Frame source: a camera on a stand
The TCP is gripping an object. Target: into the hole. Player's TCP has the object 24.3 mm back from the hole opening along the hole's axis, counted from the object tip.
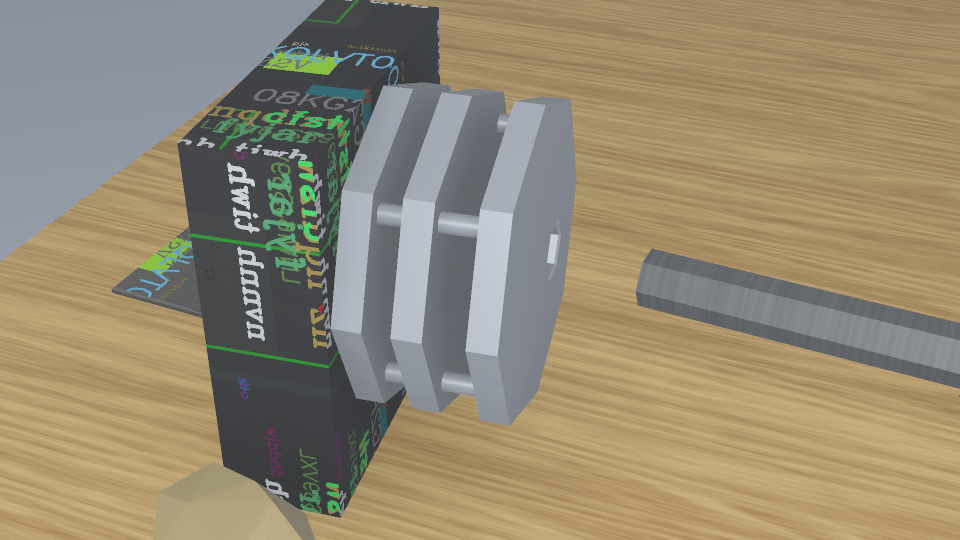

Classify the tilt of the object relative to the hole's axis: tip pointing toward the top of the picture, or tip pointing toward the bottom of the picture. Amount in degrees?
6 degrees up

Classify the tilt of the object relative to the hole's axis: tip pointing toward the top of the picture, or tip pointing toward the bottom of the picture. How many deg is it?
6 degrees up

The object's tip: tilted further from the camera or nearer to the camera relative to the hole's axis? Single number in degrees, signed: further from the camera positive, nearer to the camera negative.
+6

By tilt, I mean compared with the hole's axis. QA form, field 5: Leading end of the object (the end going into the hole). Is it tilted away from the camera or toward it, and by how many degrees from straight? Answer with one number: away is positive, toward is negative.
6°

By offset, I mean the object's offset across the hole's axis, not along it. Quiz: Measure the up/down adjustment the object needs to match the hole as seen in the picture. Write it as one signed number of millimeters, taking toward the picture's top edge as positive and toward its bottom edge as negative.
+3.5 mm

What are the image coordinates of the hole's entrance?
[553, 250]

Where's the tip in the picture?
[644, 277]

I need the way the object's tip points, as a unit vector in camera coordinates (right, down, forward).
[-0.91, -0.23, 0.34]

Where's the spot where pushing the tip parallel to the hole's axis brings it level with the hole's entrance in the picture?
[552, 263]
